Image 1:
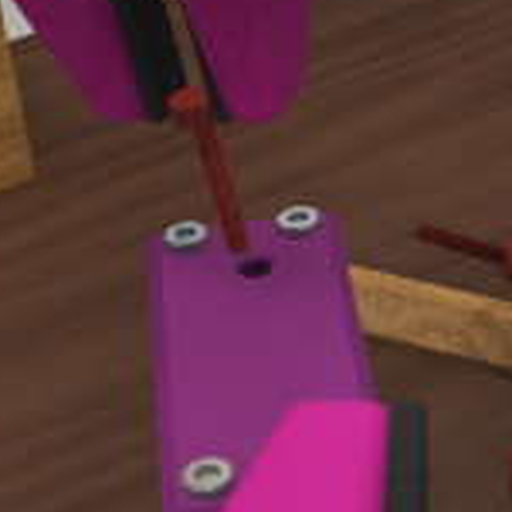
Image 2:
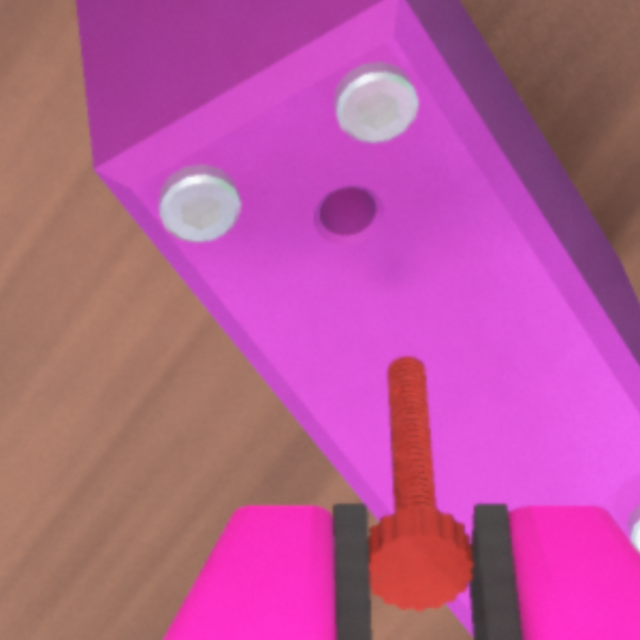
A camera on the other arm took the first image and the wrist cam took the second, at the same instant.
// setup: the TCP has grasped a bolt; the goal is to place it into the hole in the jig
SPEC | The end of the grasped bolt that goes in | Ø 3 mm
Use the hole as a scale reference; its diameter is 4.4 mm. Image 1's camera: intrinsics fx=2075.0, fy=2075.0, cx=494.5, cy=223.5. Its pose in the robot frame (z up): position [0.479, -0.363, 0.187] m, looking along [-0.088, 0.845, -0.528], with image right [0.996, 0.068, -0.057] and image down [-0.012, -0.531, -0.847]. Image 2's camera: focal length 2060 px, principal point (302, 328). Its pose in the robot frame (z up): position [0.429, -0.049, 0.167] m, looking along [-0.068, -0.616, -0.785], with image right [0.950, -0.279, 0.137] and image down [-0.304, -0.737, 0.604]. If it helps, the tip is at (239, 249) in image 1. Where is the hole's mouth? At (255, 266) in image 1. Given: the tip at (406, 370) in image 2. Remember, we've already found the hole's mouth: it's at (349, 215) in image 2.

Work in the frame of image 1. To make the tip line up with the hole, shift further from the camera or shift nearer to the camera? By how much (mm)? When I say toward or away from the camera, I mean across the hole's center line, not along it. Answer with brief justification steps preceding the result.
Image 1: tip at (239, 249), hole at (255, 266)
Image 2: tip at (406, 370), hole at (349, 215)
Let g be the gap along the axis, d the offset away from image 1's camera, and s the offset to the right in image 1
s ≈ -1.6 mm
In image 1 it looks 2.4 mm out along the axis: 0.84 g + 0.54 d = 2.4
In image 2 it looks 12.3 mm out along the axis: 0.58 g - 0.78 d - 0.24 s = 12.3
Solving: g = 8.6 mm, d = -8.9 mm
Final answer: further, 8.9 mm
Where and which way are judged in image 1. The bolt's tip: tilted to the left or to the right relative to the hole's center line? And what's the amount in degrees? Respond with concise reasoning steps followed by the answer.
Tip at (239, 249)
20 mm back along its center line: (199, 107)
If it were straight, that would be at (219, 108)
The difference has a component of 20.0 px to the left
At about 8.41 px/mm, that's 20.0 / 8.41 = 2.4 mm
Its tail end leans asin(2.4 / 20) = 7° that way, so its tip points to the right
Final answer: right, 7°
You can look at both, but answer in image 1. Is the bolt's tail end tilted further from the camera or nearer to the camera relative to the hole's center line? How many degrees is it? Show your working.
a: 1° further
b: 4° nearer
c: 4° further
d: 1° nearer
If it were straight, the bolt would be seen about 58° from end-on
It's seen about 62° from end-on
Its tail end leans 62 - 58 = 4° further from the camera, so its tip points nearer to the camera
Final answer: c
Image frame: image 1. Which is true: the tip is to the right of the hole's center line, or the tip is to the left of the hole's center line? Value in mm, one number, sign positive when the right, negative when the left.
-1.6
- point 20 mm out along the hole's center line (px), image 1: (236, 133)
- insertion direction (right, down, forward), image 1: [0.06, 0.85, 0.53]
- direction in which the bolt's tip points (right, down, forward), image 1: [0.18, 0.86, 0.48]
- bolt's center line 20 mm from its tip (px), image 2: (418, 557)
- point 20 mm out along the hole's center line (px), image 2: (394, 381)
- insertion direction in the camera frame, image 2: [-0.14, -0.60, 0.79]
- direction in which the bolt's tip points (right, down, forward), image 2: [0.00, -0.61, 0.79]
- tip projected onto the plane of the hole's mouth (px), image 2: (387, 302)
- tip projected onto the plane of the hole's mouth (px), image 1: (247, 305)
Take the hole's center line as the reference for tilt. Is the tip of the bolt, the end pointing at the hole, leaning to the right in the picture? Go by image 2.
Yes
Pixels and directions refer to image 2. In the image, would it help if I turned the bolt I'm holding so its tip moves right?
No
